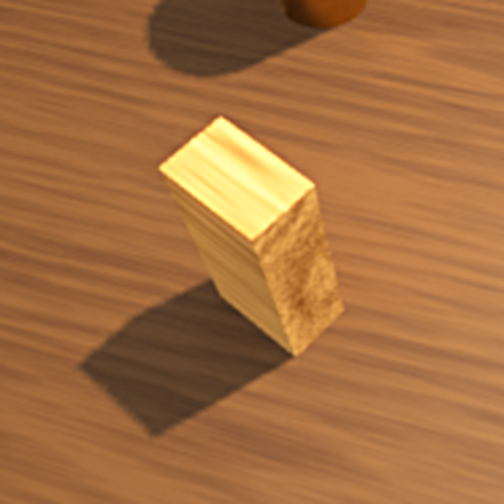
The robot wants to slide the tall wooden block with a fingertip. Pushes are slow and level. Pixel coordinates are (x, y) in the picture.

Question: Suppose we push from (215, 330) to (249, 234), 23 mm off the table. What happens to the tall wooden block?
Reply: It slides, and turns clockwise by about 45° (seen from above).
